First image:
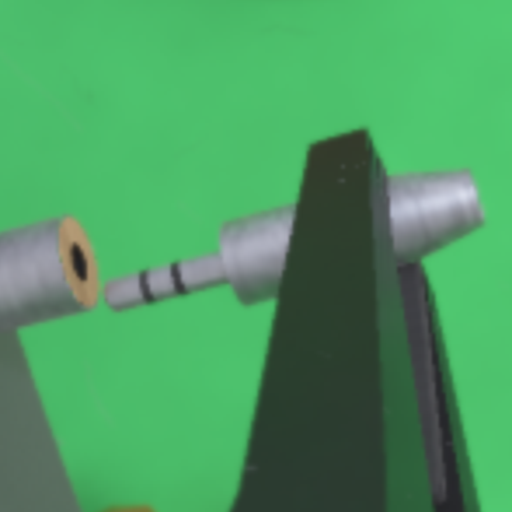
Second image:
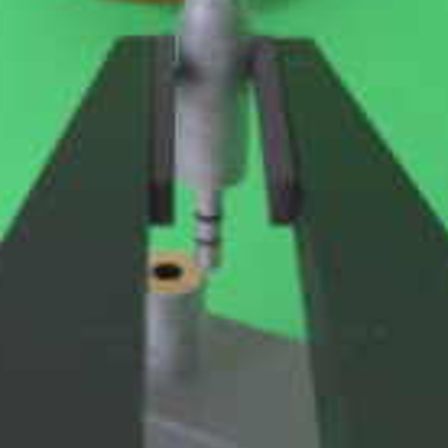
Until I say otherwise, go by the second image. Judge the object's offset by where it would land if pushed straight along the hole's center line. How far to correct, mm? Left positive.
5.0 mm
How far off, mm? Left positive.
-5.0 mm
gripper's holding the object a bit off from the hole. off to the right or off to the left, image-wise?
to the right
